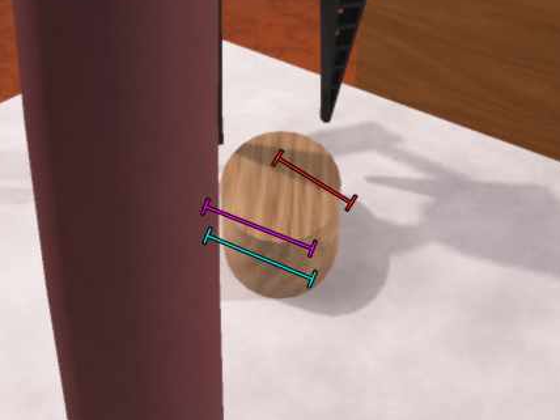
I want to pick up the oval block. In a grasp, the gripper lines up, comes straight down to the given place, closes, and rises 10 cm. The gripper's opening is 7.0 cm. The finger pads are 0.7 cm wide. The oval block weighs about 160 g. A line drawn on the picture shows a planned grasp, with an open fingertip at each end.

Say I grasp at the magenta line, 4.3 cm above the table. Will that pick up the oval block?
No
